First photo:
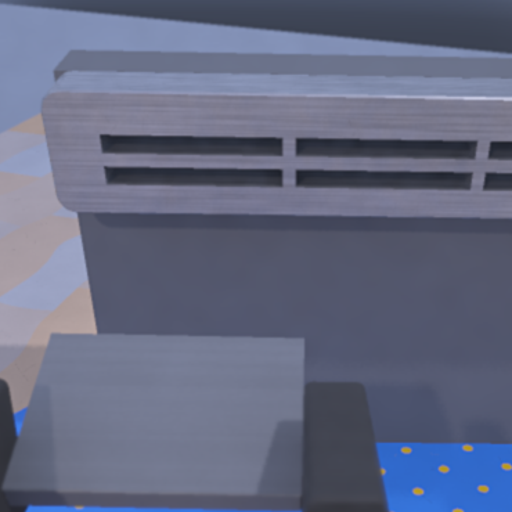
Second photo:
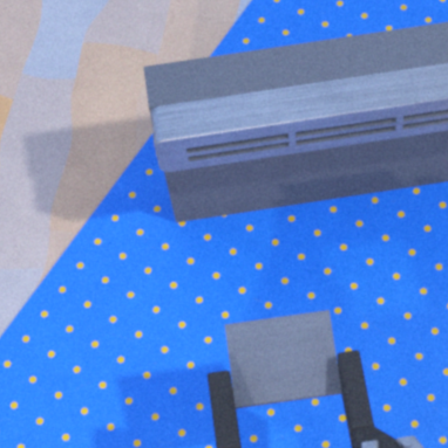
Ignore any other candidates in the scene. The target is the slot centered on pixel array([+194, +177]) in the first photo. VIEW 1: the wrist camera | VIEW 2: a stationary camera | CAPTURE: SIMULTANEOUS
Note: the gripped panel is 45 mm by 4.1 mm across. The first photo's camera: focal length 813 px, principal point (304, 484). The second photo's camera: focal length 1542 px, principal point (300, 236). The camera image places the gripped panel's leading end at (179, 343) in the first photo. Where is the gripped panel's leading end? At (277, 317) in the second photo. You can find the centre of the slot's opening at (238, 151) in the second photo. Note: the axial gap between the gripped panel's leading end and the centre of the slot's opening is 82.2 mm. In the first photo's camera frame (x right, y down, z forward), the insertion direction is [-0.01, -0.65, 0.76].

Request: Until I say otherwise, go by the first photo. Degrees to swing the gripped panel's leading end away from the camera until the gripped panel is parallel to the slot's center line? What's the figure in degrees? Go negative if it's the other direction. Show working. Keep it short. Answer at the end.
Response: If it were straight, the gripped panel would be seen about 32° from end-on
It's seen about 42° from end-on
Its tail end leans 42 - 32 = 10° away from the camera, so its leading end points towards the camera
Final answer: +10
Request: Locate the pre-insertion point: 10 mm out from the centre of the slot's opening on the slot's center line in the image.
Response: (190, 191)
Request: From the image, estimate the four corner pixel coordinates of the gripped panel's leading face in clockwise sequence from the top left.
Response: (51, 332), (304, 337), (304, 355), (56, 349)
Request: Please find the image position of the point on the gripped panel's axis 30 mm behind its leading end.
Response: (158, 471)
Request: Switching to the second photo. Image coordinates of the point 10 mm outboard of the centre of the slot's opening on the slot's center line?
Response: (241, 171)
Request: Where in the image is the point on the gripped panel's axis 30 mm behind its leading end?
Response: (286, 387)
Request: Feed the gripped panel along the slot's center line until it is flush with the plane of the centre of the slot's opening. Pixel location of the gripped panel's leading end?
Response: (250, 150)
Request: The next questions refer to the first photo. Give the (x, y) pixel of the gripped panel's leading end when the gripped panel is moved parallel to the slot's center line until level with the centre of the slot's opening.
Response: (214, 177)
